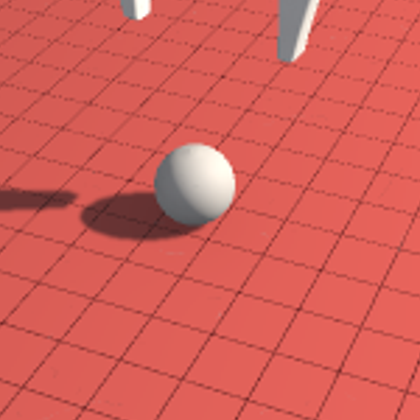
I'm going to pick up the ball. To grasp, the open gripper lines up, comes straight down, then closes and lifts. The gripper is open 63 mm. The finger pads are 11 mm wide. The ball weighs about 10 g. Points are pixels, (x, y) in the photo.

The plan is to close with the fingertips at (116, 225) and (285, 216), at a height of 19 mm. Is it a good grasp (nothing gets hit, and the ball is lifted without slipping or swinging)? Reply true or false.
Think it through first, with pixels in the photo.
Way in: clear.
Between the pads: nothing. They close 8 mm to the side of it.
Answer: false
